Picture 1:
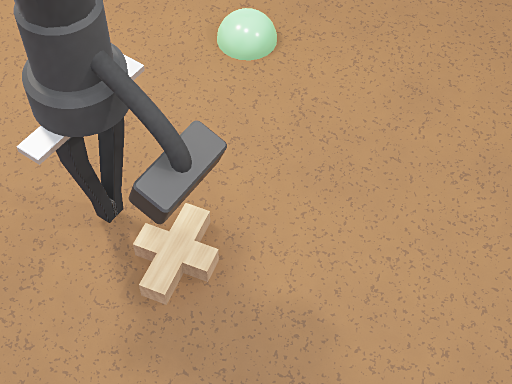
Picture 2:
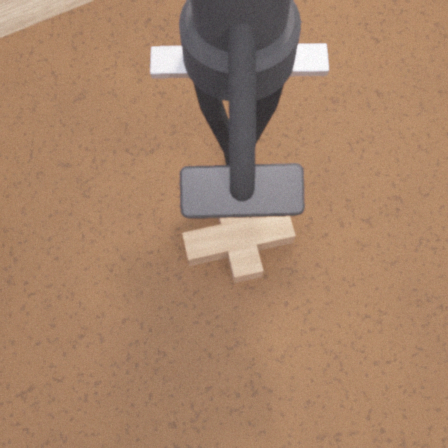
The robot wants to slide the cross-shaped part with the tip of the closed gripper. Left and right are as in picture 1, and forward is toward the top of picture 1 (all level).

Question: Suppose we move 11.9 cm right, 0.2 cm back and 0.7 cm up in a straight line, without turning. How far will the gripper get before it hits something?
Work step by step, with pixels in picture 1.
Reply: Path of the gripper's tip: (110, 211) to (256, 210)
Height above the table: 0.6 cm to 1.3 cm
After 5.2 cm, a finger hits the cross-shaped part at (186, 202).
Answer: About 5.2 cm
